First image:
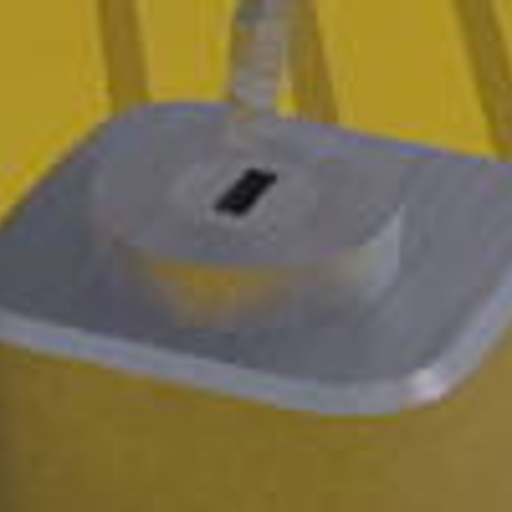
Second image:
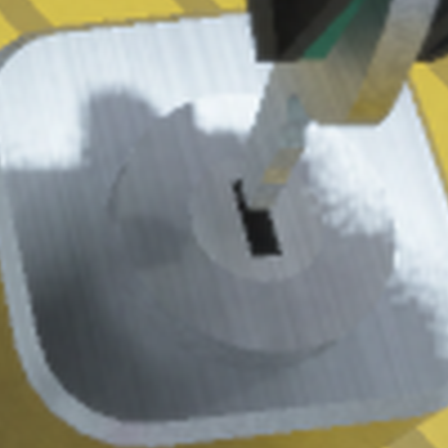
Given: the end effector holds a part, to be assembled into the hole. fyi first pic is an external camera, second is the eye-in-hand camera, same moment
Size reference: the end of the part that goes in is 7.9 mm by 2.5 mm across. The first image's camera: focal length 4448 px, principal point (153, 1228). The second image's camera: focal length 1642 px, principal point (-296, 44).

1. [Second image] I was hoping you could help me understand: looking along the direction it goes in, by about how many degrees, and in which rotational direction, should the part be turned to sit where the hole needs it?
7° counterclockwise
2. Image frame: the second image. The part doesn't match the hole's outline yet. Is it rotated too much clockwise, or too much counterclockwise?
It's rotated too much clockwise.
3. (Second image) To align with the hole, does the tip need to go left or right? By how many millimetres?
right, 1 mm
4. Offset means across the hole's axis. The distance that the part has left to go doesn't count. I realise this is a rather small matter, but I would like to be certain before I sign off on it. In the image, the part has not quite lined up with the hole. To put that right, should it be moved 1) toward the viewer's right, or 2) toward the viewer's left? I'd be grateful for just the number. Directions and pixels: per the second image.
1
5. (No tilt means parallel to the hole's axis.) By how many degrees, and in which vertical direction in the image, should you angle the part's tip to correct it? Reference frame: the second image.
20° up
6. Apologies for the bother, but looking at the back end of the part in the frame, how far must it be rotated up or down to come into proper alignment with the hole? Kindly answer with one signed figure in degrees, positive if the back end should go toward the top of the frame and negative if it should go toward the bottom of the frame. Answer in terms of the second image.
-20°
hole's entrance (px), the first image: (245, 192)
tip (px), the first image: (236, 145)
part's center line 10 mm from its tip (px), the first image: (256, 34)
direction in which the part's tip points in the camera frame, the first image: [-0.17, 0.90, 0.41]
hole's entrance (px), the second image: (256, 217)
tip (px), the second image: (257, 200)
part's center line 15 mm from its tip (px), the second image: (294, 96)
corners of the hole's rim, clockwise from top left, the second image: (230, 181), (260, 178), (282, 254), (251, 258)
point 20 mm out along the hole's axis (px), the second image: (319, 140)
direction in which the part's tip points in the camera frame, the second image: [0.00, 0.73, 0.68]
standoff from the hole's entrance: 4 mm
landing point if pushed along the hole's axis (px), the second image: (245, 216)
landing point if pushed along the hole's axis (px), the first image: (236, 189)
